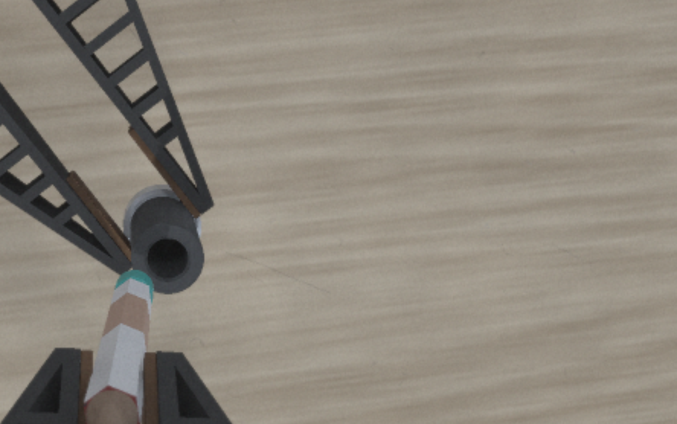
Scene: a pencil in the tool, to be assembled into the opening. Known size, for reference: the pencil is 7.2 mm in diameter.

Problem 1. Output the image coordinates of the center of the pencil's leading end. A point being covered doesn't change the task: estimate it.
(134,288)
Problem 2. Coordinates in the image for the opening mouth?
(167,259)
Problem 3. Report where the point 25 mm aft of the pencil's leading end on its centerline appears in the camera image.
(130,312)
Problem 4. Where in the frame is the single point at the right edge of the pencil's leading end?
(148,288)
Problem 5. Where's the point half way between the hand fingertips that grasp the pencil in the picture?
(117,378)
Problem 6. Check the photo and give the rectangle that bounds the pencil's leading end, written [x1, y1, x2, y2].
[120, 274, 148, 301]
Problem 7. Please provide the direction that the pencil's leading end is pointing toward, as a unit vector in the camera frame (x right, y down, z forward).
[0.05, -0.10, 0.99]
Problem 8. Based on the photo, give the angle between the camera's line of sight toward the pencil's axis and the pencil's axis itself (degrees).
9.7
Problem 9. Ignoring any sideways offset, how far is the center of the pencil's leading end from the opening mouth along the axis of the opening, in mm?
Can't tell exactly from nearly end-on: probably 0 to 24 mm. A side view would help.
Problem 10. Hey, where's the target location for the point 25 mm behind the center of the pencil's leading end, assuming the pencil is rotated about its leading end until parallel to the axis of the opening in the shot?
(136,322)
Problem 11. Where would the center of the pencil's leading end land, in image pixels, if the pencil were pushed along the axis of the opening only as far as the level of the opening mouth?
(134,278)
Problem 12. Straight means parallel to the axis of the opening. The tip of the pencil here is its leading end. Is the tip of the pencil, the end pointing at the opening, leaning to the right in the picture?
Yes
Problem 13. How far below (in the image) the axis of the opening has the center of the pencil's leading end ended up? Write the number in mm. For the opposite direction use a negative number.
3.9
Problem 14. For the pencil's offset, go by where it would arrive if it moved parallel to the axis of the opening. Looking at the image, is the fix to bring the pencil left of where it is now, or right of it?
The fix is to bring it right.
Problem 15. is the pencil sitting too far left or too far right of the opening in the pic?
too far left
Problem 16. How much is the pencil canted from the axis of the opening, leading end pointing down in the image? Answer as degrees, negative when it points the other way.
3.6
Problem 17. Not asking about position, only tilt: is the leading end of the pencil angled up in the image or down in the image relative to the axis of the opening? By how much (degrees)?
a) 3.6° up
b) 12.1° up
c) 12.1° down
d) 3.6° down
d
